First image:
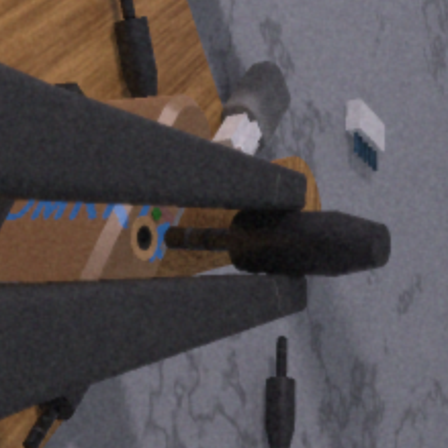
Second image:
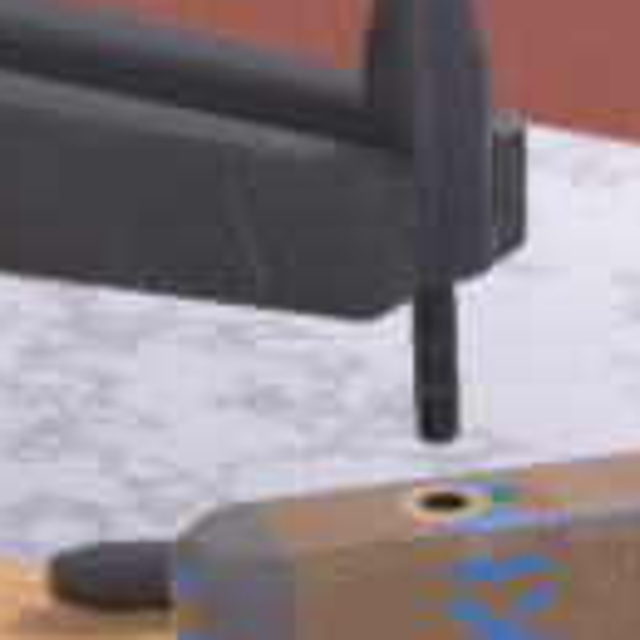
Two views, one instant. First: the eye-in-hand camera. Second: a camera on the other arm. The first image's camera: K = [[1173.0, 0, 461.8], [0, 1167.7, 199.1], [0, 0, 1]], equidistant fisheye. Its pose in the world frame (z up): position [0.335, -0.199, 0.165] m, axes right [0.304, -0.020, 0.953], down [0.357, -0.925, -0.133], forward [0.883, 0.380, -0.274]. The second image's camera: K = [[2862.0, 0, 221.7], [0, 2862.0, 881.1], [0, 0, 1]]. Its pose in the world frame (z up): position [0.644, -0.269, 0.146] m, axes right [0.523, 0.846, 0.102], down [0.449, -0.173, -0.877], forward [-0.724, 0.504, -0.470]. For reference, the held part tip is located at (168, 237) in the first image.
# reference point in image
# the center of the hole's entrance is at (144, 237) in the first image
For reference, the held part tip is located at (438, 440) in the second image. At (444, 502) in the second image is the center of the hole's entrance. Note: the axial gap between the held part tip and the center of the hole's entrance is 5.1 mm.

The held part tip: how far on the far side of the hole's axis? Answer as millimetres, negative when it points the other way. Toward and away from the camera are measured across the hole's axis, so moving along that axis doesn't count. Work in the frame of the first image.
-0.5
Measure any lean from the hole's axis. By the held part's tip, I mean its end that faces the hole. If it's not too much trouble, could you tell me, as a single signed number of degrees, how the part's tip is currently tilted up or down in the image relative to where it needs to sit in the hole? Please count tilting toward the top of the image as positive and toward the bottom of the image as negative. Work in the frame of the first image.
+2°
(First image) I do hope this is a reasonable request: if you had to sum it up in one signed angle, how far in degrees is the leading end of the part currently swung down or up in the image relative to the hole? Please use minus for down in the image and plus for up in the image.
+2°
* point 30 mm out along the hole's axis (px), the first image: (312, 237)
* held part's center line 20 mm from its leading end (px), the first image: (279, 241)
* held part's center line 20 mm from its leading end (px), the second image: (429, 187)
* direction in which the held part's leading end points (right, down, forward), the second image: [0.07, 0.85, 0.52]
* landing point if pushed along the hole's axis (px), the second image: (439, 501)
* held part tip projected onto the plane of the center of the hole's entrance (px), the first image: (142, 237)
